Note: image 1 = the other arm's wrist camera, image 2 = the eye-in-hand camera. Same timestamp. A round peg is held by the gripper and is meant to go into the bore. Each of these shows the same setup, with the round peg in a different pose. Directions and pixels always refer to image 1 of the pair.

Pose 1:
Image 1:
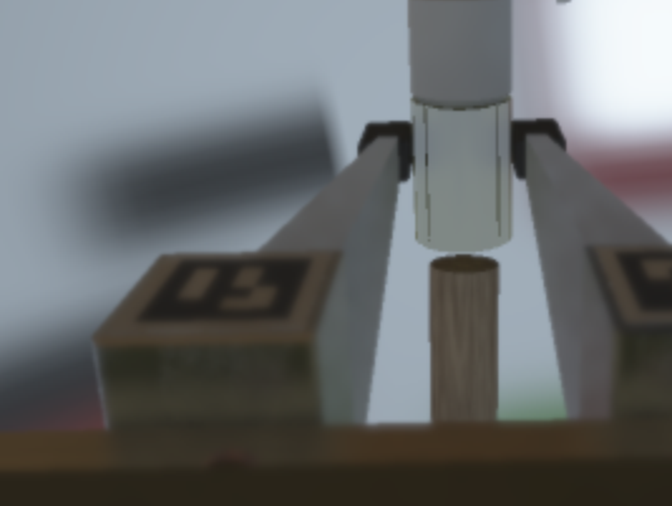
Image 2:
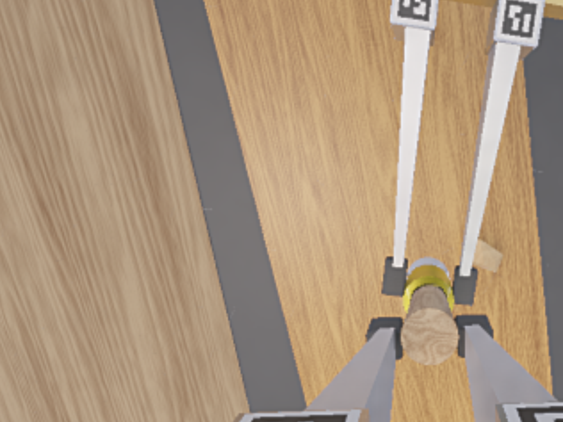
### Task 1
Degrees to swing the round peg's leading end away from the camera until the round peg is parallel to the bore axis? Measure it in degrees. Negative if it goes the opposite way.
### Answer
-7.2

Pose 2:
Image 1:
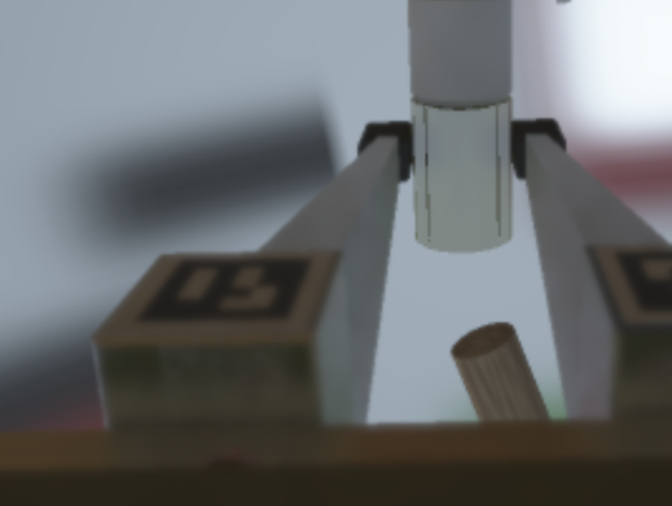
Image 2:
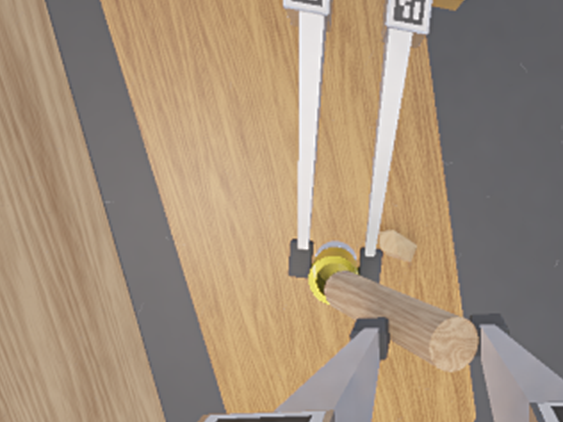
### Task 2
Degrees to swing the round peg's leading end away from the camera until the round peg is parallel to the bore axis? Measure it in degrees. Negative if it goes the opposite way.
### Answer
-2.9

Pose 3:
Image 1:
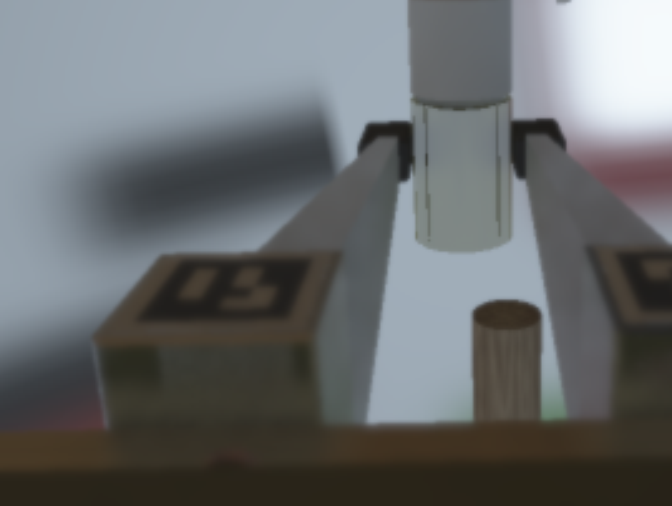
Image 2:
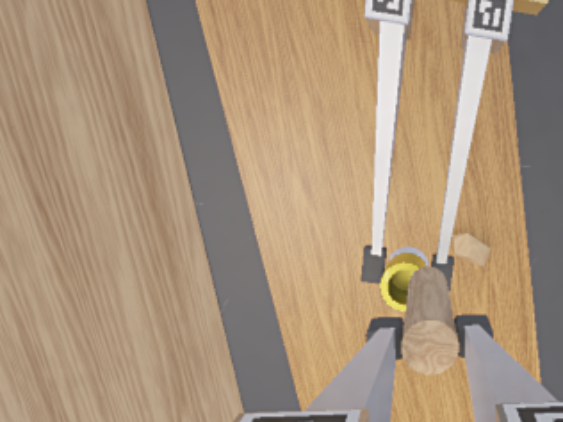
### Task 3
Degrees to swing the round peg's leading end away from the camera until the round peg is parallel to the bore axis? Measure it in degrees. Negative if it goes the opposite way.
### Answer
0.0

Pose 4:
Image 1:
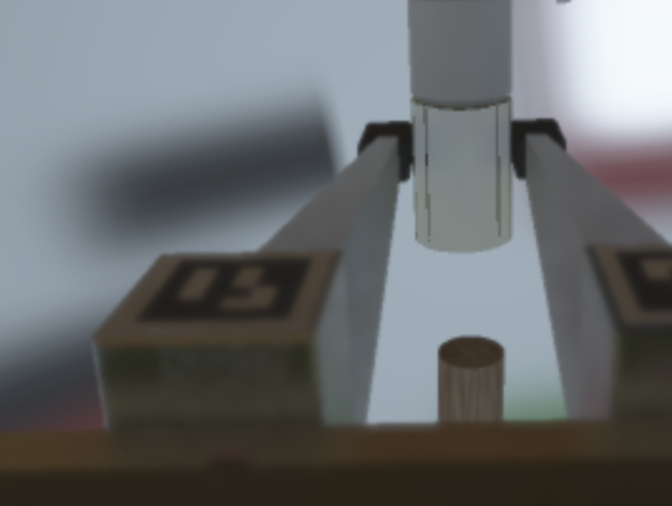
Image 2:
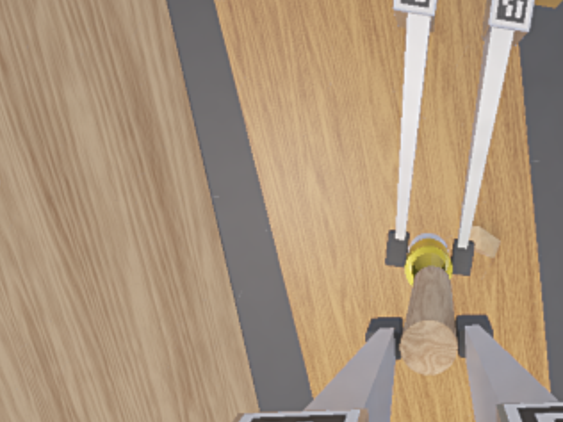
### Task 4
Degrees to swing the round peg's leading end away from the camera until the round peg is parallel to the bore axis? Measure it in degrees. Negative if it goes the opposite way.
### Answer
0.3
